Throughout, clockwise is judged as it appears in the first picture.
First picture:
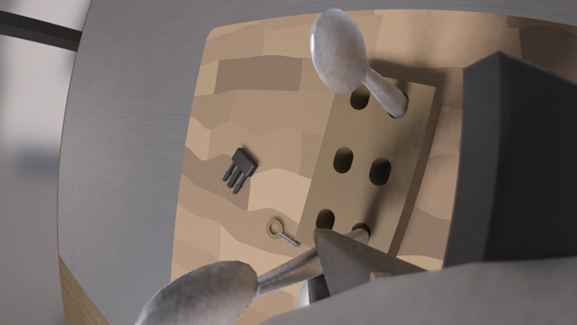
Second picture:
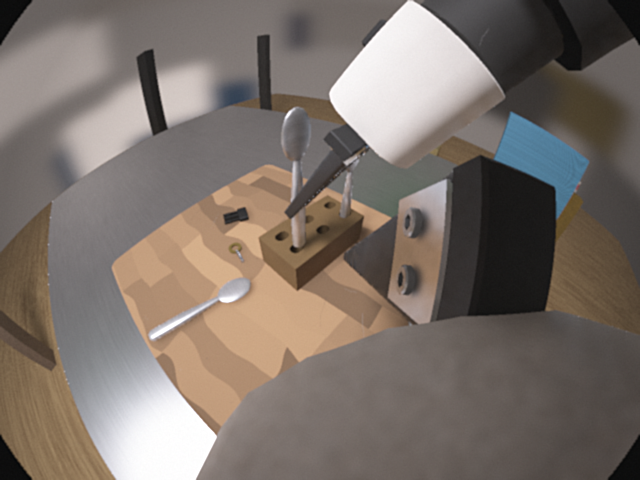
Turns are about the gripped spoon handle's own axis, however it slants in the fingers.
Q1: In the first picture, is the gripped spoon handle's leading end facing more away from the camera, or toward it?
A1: Away

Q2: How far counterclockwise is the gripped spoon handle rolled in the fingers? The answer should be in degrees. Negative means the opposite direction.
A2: -10

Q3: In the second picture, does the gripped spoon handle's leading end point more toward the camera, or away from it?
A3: Away

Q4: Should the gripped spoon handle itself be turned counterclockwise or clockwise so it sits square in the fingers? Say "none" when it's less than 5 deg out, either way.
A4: Counterclockwise
